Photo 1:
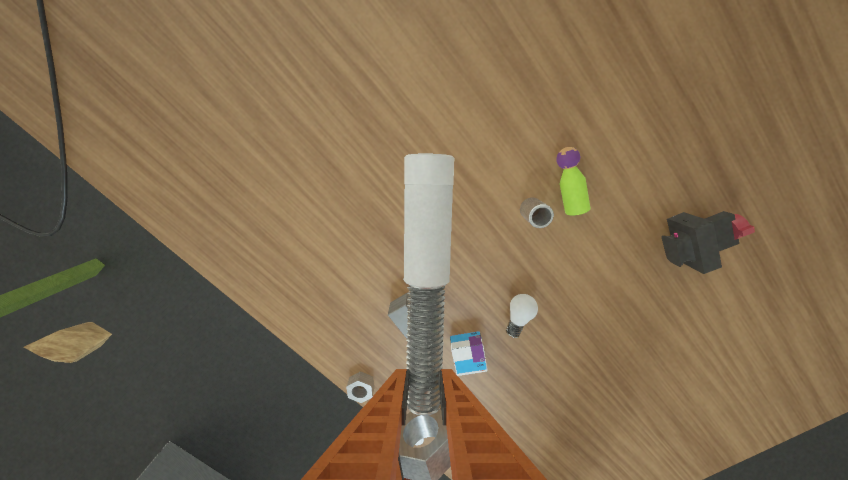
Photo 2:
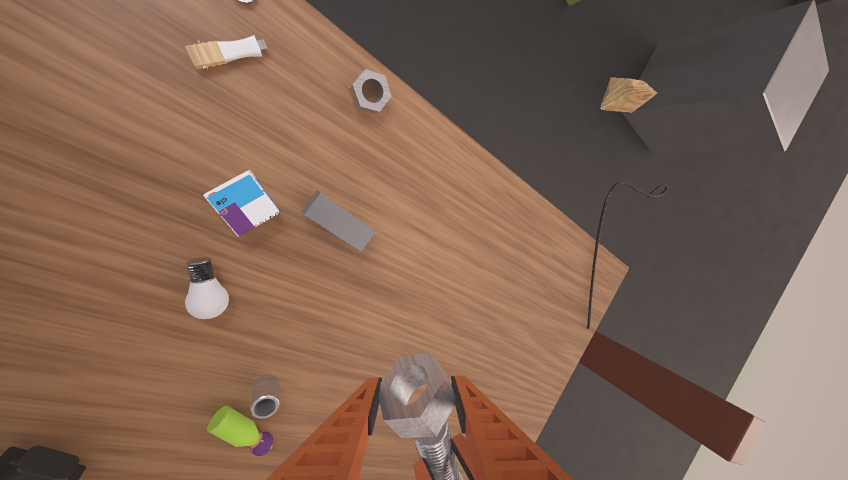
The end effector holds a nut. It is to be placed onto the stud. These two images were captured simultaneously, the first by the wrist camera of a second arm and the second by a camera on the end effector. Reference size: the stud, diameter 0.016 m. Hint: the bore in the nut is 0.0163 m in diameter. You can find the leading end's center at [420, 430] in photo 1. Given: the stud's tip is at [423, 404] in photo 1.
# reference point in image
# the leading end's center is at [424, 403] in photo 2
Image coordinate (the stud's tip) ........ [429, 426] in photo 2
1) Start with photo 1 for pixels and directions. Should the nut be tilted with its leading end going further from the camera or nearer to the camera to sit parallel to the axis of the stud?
further
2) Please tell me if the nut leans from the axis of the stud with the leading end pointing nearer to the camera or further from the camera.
nearer
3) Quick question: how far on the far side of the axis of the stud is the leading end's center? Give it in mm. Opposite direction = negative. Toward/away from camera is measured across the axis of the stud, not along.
1.3
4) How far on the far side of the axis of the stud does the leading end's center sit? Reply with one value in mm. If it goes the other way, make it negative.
1.3
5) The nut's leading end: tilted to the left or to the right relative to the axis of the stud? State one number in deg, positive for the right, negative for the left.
-15
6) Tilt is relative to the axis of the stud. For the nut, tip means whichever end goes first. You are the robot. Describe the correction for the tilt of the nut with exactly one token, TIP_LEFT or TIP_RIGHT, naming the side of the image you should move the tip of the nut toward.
TIP_RIGHT
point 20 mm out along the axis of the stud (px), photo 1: [422, 444]
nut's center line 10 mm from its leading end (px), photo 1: [425, 447]
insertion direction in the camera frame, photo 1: [0.02, -0.99, -0.16]
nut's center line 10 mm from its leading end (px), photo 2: [413, 389]
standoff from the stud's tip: 14.3 mm
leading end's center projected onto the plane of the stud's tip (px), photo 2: [429, 422]
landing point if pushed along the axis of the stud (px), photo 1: [421, 402]
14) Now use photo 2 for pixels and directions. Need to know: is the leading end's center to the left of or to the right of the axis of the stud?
right
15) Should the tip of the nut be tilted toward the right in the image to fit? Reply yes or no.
no
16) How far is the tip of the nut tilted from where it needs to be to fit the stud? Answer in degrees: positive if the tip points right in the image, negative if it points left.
+16°
